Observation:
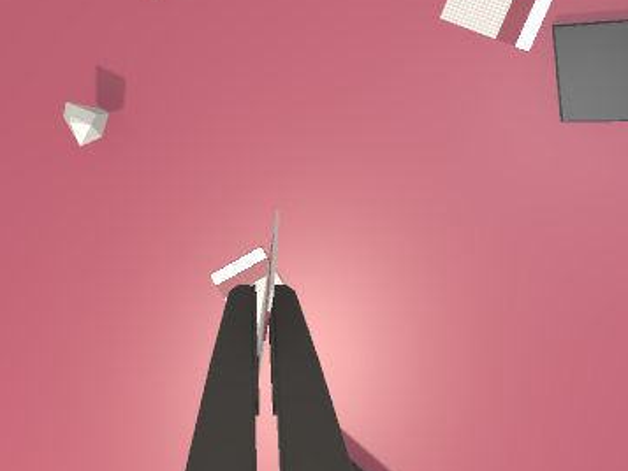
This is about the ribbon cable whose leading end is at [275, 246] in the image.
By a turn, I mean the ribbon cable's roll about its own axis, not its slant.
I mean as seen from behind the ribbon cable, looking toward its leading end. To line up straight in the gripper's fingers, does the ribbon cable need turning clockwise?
Yes
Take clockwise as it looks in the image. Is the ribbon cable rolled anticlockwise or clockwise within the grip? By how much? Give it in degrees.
6° clockwise
